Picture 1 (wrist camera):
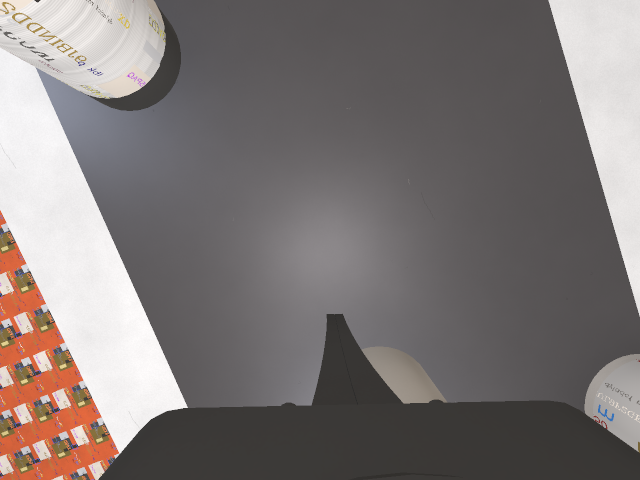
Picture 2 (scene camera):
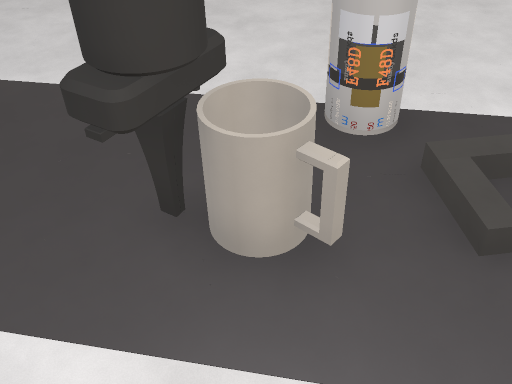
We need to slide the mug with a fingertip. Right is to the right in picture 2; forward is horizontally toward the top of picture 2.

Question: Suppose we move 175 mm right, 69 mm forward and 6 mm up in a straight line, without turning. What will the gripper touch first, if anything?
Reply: The mug
